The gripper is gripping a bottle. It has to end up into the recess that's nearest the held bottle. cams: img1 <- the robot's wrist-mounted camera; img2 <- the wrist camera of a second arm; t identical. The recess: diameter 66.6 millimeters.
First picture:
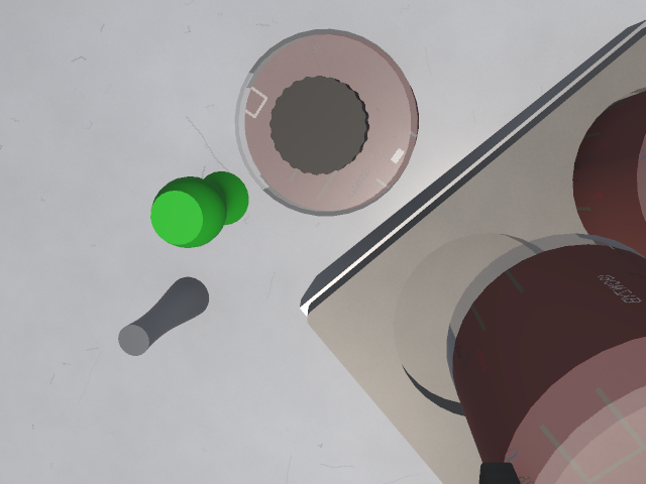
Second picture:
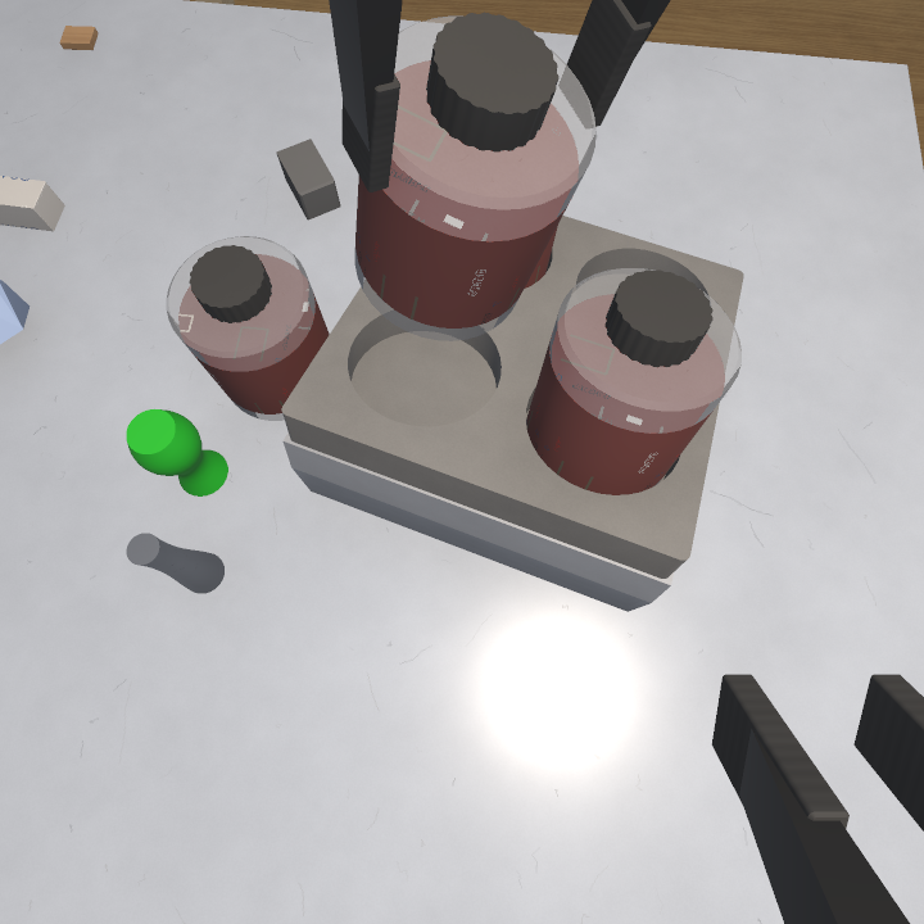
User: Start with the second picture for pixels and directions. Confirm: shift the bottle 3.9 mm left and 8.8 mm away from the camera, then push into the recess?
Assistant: No. That move goes the wrong way. Tilt the bottle's tail end 7° left and 13° away from the camera, pivoting on its leading end. Move the bottle 3.9 mm left and 8.8 mm toward the camera. Then slide it straight in.
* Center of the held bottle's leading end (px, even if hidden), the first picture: [558, 338]
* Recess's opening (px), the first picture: [487, 326]
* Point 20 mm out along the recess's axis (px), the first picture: [503, 338]
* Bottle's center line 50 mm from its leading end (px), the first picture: [641, 448]
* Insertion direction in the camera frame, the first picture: [-0.01, -0.06, 1.00]
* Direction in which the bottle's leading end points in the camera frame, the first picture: [0.00, -0.31, 0.95]
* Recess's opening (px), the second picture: [425, 362]
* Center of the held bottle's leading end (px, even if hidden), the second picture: [440, 267]
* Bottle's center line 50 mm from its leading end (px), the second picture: [466, 170]
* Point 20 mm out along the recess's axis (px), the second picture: [426, 330]
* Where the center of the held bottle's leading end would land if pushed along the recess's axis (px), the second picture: [435, 347]
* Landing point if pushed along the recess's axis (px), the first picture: [510, 311]
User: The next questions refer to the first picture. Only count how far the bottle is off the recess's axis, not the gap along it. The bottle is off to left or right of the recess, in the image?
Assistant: Right
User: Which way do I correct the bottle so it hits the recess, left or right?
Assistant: left
